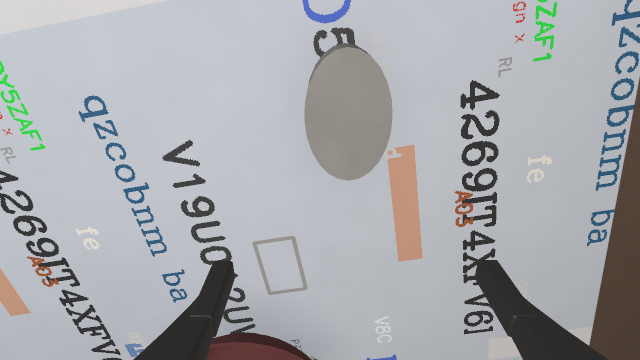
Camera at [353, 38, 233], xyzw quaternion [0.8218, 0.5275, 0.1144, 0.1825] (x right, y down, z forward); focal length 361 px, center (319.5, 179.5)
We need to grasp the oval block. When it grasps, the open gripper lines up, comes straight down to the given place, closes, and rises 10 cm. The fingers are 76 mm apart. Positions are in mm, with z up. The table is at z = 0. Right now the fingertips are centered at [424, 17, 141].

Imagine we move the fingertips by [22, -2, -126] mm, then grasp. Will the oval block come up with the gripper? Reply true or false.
false

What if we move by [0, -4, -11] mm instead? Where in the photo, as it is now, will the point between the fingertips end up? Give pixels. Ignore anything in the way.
[341, 252]

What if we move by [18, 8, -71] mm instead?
[369, 199]

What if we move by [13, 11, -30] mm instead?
[385, 235]

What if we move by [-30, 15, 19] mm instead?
[370, 204]

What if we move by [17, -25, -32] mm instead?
[308, 269]

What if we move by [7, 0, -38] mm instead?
[353, 222]

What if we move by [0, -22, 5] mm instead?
[290, 303]
